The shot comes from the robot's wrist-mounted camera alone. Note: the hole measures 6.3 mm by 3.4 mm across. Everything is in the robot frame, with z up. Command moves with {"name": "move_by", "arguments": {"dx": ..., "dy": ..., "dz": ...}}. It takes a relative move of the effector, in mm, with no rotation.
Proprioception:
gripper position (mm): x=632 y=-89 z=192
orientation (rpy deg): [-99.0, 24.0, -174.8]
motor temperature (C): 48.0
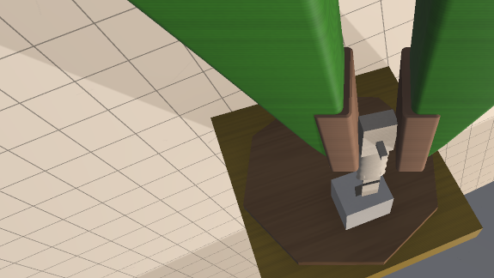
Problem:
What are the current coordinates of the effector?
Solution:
x=632 y=-89 z=192
